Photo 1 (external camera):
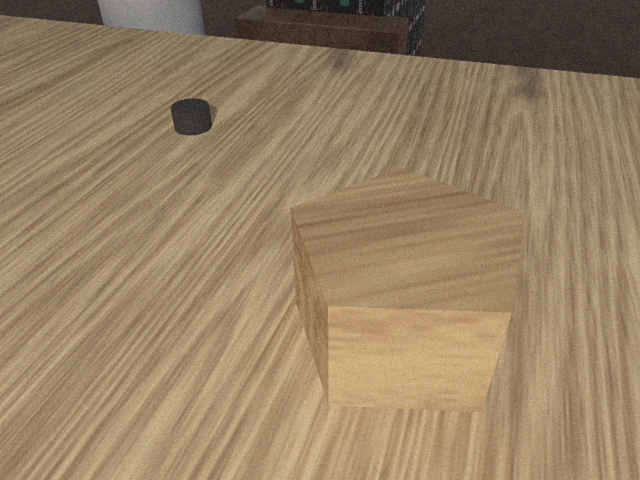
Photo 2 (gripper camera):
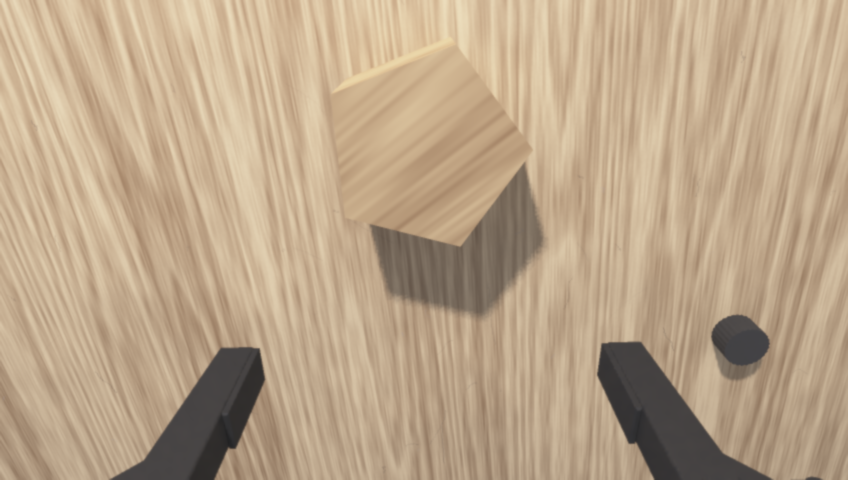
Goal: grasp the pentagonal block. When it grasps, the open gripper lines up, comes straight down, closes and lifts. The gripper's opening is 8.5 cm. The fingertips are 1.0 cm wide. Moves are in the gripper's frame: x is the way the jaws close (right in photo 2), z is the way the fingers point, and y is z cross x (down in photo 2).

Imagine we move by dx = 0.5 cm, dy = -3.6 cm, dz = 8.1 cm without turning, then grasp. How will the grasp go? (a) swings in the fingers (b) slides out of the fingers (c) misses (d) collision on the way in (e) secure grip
e

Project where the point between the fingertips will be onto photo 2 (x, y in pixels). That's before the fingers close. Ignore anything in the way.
(440, 142)
